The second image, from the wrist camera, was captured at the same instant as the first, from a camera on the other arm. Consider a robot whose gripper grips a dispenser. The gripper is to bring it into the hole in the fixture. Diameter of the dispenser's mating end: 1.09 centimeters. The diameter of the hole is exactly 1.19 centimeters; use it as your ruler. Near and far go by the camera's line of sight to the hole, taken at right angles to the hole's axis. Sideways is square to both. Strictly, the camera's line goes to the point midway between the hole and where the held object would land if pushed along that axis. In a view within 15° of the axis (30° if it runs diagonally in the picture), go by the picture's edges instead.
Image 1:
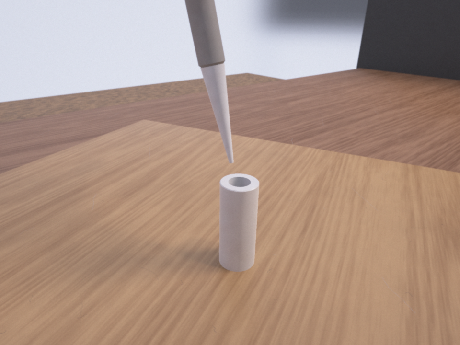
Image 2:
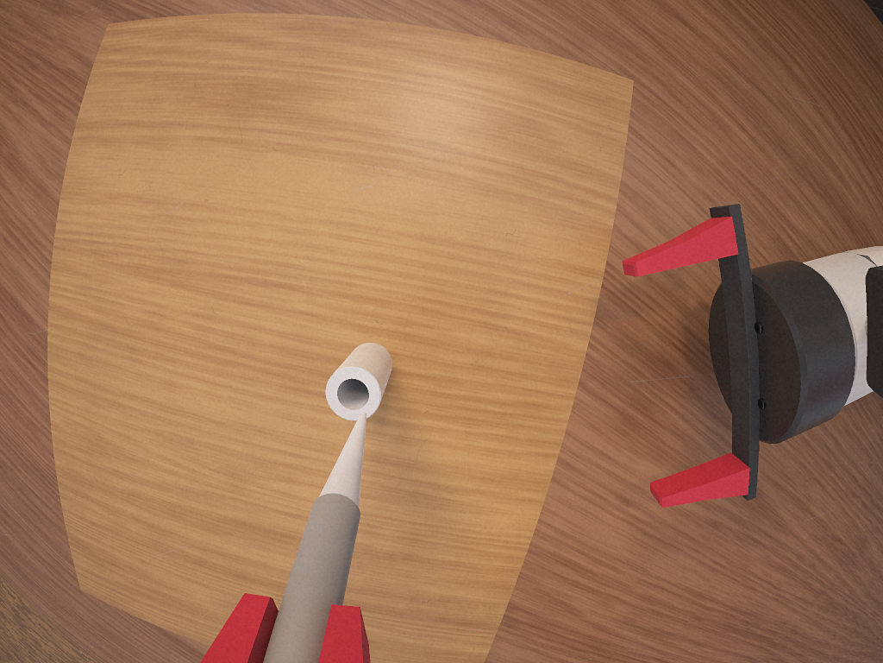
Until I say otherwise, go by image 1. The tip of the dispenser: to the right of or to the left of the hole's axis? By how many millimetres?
left, 4.4 mm
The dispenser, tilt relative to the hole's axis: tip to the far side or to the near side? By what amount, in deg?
near side, 4°
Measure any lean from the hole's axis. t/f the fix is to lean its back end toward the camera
true
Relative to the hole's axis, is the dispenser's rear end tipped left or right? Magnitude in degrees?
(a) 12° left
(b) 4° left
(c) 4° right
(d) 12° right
a
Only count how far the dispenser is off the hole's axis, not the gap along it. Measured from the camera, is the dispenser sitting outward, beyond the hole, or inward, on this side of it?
Inward
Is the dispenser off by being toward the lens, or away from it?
Toward the lens, 4.9 mm.
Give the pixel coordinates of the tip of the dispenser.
(231, 162)
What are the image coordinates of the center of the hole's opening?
(239, 181)
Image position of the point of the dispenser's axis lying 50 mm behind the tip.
(210, 56)
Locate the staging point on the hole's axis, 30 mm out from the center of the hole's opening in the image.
(241, 126)
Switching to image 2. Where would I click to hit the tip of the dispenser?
(363, 414)
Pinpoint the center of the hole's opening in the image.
(352, 394)
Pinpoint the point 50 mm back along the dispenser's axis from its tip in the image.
(334, 519)
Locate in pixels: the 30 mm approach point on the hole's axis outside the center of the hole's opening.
(336, 422)
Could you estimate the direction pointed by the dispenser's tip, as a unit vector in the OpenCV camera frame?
[0.00, -0.36, 0.93]
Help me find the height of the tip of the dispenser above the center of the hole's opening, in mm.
12.8 mm
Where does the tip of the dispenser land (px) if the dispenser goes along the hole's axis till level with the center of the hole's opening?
(368, 403)
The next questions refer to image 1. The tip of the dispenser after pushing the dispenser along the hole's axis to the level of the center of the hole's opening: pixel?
(230, 185)
